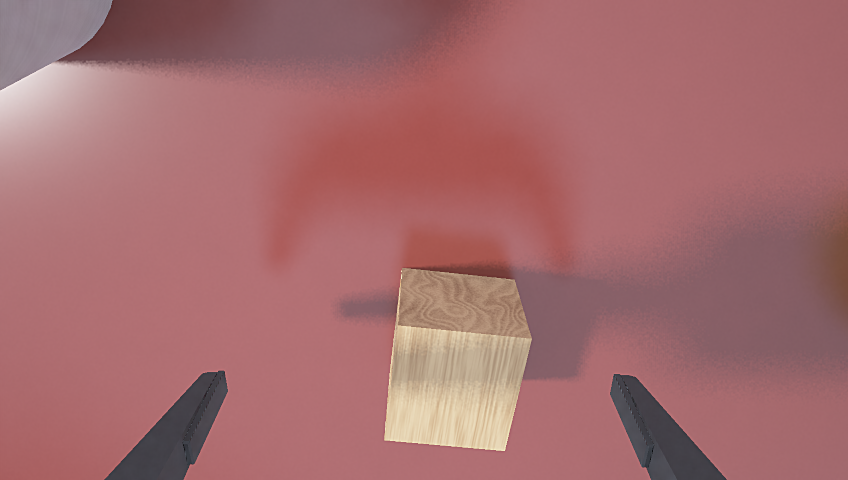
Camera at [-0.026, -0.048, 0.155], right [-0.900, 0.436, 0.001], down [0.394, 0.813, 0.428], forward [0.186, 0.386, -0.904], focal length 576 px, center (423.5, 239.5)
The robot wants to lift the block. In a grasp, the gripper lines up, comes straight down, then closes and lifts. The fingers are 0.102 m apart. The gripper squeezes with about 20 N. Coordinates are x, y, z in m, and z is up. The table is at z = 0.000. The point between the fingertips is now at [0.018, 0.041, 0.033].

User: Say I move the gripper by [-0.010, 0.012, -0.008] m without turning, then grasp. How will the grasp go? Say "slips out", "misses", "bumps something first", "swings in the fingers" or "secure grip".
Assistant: secure grip

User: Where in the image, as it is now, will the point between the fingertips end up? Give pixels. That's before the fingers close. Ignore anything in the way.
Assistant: [470, 382]

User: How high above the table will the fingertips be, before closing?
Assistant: 0.025 m
